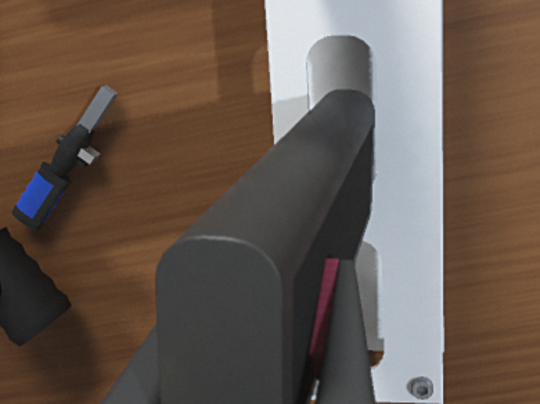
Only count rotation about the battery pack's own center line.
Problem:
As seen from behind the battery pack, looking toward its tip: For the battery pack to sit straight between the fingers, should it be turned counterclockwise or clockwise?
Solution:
Counterclockwise
